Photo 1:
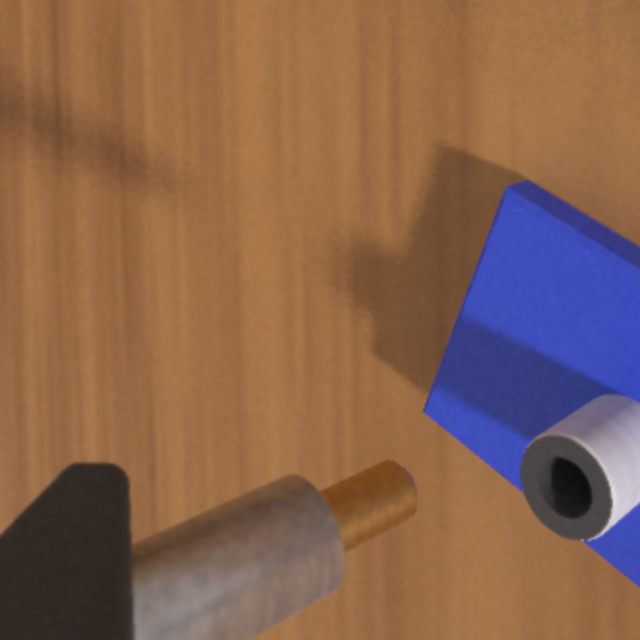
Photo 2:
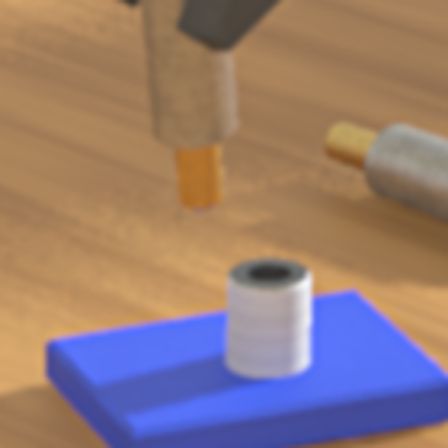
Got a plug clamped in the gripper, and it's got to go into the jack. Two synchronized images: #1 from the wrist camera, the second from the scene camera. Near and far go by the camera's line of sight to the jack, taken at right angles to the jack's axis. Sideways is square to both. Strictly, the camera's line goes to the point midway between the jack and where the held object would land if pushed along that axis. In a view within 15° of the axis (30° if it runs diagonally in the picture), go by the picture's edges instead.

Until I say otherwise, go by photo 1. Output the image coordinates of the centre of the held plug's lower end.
(403, 486)

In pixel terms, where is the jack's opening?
(564, 487)

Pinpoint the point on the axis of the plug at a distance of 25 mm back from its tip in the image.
(163, 606)

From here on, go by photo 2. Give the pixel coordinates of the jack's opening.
(269, 273)

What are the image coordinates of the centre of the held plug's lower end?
(201, 203)

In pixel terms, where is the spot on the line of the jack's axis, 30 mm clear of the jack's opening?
(274, 46)

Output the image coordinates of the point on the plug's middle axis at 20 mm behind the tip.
(189, 62)

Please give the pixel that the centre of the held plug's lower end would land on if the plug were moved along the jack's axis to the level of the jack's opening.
(200, 292)

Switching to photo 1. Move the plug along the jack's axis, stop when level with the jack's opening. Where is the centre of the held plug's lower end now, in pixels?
(475, 442)

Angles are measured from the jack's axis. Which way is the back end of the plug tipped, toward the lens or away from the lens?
Away from the lens

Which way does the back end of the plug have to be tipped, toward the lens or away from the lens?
Toward the lens

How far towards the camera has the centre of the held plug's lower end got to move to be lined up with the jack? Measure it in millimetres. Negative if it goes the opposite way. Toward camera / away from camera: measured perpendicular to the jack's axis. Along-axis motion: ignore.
7

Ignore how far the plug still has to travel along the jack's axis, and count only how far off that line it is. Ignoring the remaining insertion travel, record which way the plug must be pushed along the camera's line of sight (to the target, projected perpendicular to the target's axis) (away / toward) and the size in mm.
Toward, 7 mm

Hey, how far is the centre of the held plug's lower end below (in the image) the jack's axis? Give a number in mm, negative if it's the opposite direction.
-8

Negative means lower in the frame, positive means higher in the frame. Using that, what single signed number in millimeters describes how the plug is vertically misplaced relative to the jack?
+8 mm

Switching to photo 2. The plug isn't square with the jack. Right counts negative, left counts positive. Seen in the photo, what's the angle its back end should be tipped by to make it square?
-5°

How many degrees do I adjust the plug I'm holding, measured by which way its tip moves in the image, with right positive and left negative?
-5°
